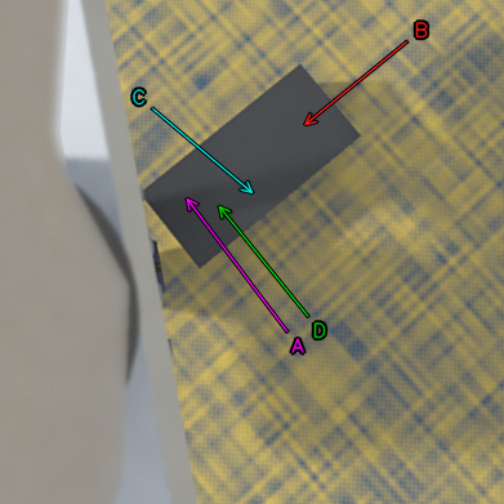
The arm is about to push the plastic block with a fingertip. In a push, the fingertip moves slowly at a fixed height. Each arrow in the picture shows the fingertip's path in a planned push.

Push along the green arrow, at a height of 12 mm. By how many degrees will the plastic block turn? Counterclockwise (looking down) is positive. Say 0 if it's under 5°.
-34
